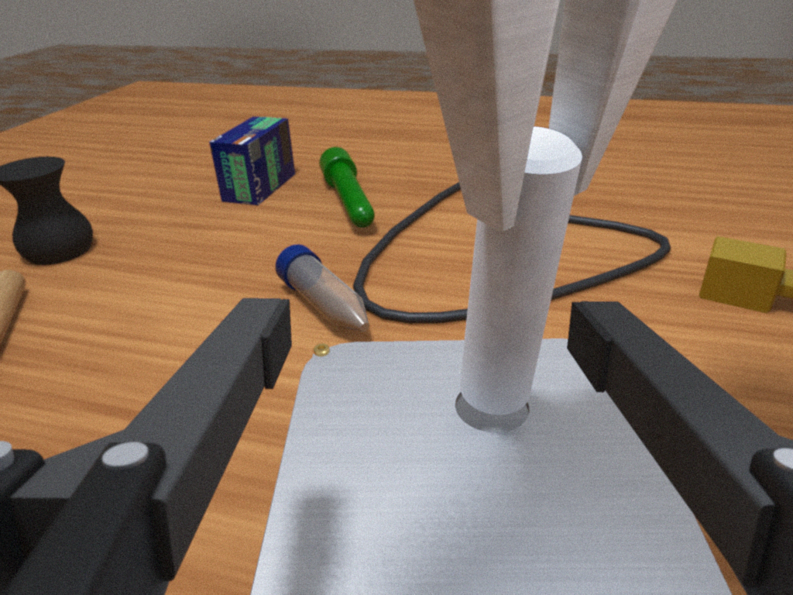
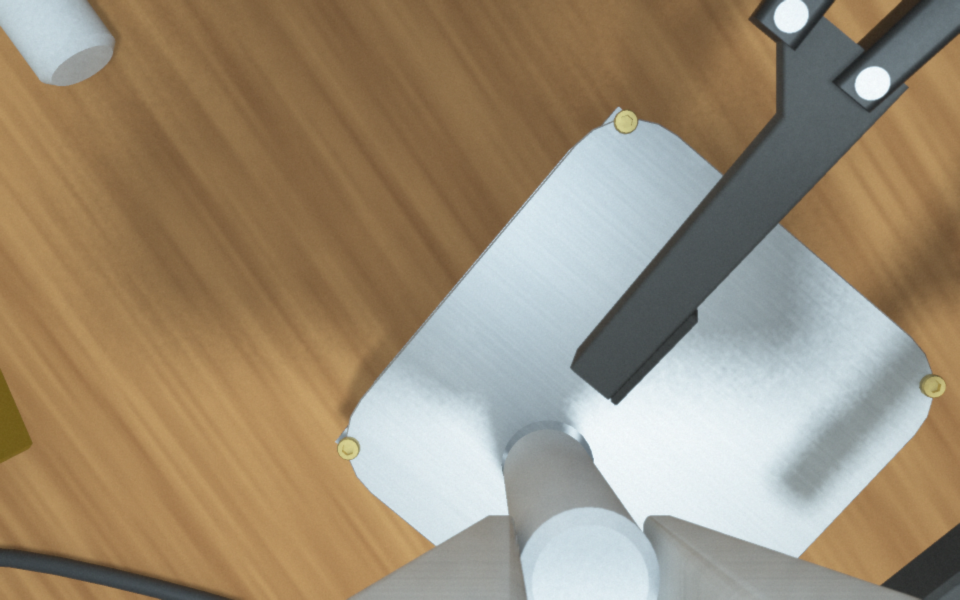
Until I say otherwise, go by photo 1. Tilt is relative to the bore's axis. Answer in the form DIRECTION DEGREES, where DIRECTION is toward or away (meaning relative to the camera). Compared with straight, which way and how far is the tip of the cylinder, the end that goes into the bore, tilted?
away 6
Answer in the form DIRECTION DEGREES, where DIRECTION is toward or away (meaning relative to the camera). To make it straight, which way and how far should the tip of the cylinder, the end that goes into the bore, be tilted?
toward 6
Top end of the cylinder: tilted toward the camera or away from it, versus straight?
Toward
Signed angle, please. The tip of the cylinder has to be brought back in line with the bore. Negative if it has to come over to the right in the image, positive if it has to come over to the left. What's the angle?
-3°
